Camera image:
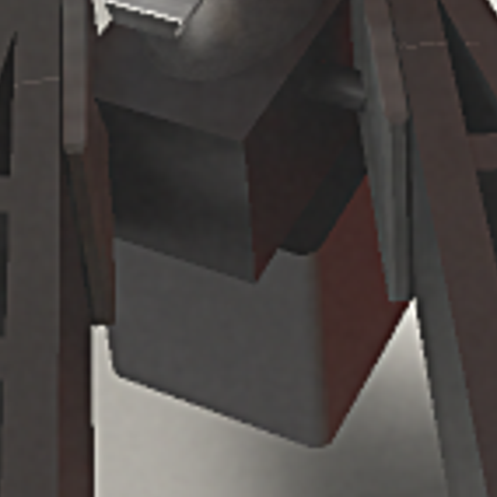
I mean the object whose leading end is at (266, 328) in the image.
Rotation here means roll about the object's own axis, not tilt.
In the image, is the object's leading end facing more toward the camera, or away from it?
Away

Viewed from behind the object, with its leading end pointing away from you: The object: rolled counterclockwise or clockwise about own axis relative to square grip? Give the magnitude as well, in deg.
30.2° clockwise
